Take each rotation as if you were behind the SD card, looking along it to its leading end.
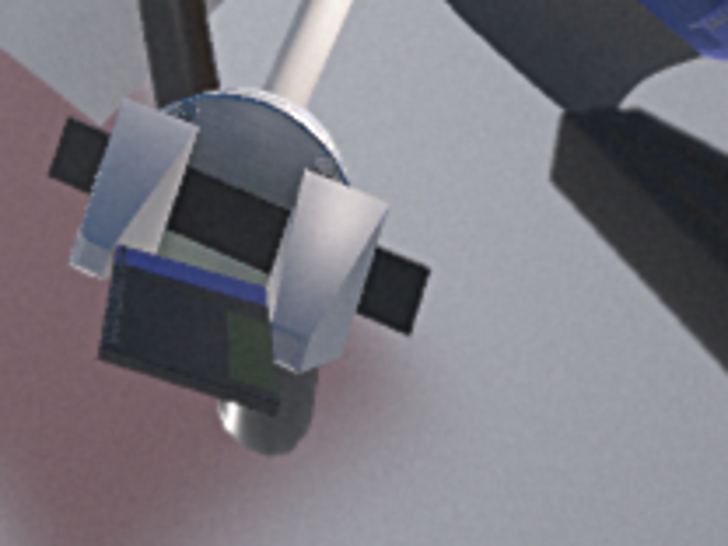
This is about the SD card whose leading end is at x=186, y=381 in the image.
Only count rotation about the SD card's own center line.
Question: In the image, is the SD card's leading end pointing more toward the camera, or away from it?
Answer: Toward
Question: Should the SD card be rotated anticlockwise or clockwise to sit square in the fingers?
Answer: Anticlockwise
